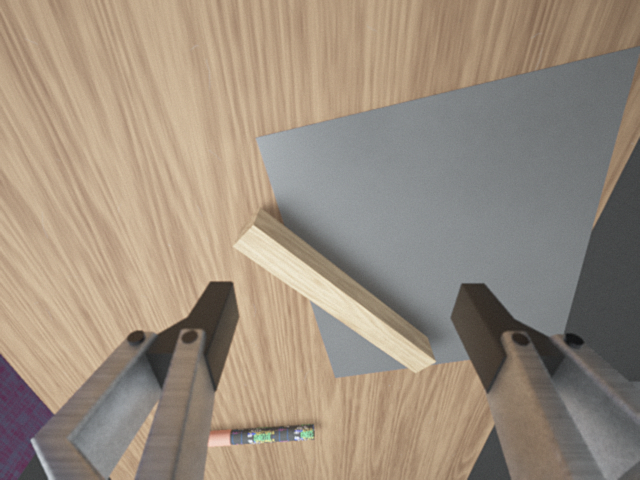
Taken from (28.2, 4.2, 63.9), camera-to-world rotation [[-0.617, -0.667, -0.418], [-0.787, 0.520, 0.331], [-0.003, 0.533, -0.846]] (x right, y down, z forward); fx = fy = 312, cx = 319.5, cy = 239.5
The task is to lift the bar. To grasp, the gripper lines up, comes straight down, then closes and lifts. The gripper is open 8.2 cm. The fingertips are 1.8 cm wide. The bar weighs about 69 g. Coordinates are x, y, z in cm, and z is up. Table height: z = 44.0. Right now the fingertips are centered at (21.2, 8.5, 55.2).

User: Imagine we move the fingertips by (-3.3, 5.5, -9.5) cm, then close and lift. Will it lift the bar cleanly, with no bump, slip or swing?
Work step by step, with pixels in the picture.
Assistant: Open fingertips: (246, 270) and (358, 270)
Their height above the table: 1.7 cm
Way in: clear.
The fingers overlap it by 0.9 cm from their tips.
Width at the pads: 5.0 cm
Once gripped, the pads press on it head-on.
Weight: about 69 g
Center of mass: (346, 299), 4.7 cm horizontally from the middle of where it's gripped
The pads can hold that.
Answer: Yes.

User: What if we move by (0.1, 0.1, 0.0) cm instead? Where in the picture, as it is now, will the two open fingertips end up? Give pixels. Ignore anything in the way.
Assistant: (232, 300) and (450, 302)

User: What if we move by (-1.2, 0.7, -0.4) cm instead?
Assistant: (248, 318) and (448, 319)
